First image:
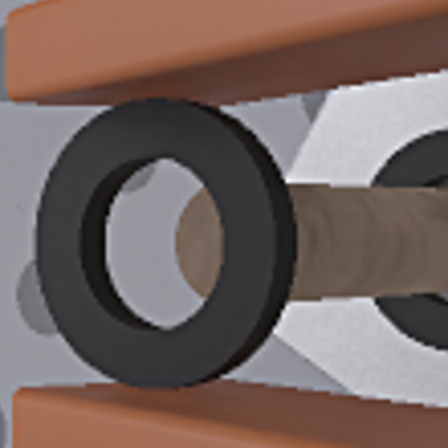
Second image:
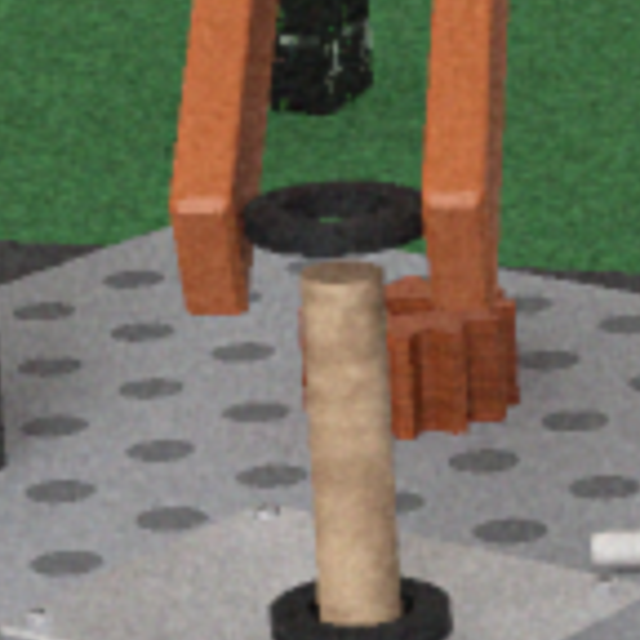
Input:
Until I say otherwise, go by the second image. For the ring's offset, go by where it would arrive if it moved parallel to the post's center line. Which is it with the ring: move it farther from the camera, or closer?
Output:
Move it farther from the camera, 1.8 mm.
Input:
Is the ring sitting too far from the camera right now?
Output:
No
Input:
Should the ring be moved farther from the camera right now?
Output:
Yes
